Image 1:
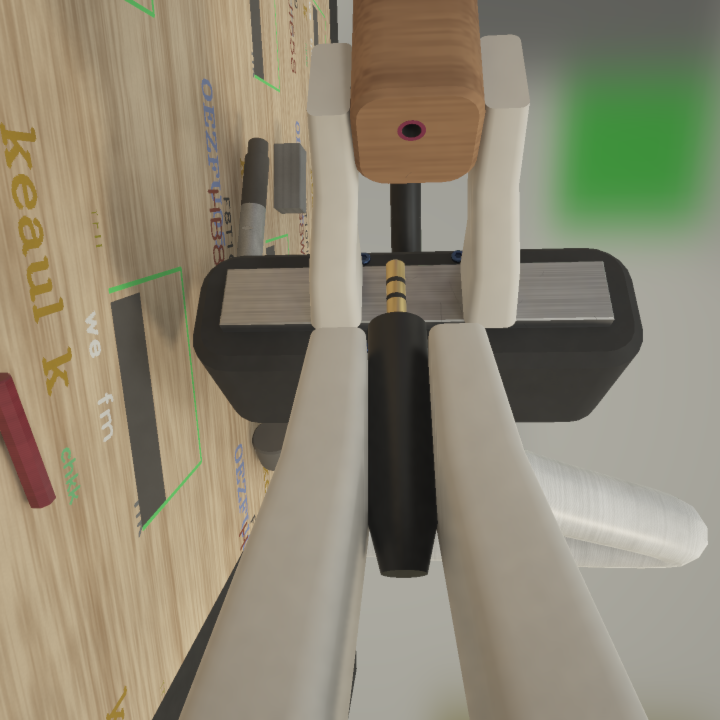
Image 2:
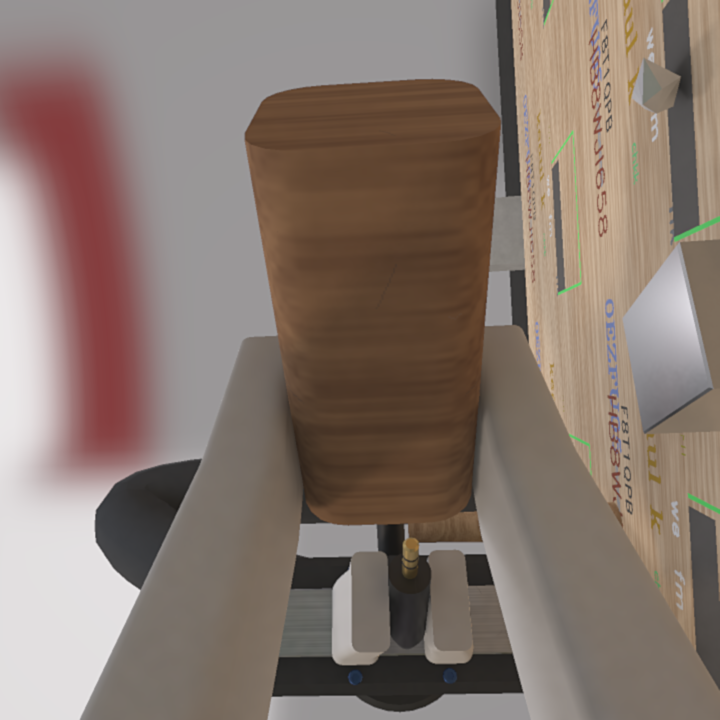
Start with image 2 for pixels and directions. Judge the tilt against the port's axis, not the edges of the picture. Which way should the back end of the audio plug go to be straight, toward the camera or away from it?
Toward the camera, by 8.7°.

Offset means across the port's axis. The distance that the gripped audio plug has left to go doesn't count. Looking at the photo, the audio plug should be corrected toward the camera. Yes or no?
Yes

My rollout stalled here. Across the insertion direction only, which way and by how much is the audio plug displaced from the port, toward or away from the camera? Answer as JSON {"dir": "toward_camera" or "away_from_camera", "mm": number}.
{"dir": "away_from_camera", "mm": 2.6}

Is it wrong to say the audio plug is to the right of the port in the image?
No

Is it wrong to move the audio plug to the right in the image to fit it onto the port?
Yes

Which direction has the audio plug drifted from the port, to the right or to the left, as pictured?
It has drifted to the right.
